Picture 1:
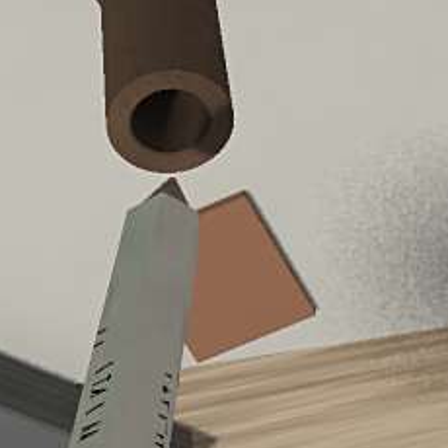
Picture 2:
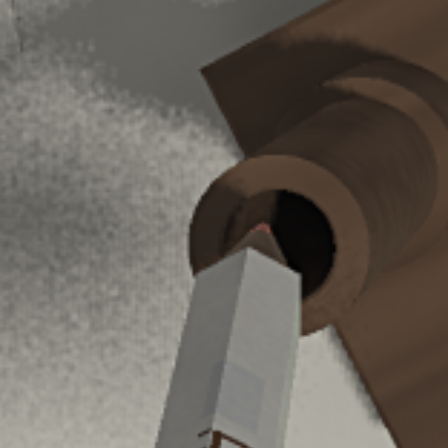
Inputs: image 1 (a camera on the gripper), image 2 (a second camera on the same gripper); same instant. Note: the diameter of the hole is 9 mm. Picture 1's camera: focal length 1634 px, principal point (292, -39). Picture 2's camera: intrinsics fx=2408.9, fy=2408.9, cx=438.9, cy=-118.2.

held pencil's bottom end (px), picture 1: (172, 180)
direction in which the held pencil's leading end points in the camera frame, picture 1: [0.01, -0.28, 0.96]
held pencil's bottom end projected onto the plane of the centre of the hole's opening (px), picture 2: (282, 212)
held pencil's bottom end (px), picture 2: (262, 228)
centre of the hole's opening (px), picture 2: (278, 247)
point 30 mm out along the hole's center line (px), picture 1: (188, 306)
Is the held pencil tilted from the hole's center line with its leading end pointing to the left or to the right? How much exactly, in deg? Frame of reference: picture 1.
7 degrees right
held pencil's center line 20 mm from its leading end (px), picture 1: (156, 263)
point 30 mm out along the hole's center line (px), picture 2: (183, 328)
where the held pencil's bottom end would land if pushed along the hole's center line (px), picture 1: (168, 142)
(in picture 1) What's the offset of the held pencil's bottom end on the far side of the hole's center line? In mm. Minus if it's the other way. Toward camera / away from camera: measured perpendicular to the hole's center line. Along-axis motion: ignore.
2.7
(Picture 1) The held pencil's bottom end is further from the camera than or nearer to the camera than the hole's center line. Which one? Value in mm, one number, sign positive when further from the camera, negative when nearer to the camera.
2.7
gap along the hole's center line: 6.9 mm
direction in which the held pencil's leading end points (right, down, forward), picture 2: [0.01, -0.28, 0.96]
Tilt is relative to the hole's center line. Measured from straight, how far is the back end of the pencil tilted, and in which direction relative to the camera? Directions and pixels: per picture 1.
15°, toward the camera
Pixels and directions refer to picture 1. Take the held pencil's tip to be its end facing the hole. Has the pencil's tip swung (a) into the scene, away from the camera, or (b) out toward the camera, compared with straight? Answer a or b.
a
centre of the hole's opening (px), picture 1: (170, 122)
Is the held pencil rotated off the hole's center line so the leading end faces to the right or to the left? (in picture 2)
left
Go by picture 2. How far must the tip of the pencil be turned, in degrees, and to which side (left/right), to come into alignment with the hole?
7 degrees, right
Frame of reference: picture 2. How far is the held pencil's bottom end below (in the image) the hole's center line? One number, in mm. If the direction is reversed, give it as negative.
-2.7
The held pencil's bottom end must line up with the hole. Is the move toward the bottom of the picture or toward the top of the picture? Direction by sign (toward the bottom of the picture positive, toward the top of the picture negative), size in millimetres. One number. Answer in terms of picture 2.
2.7
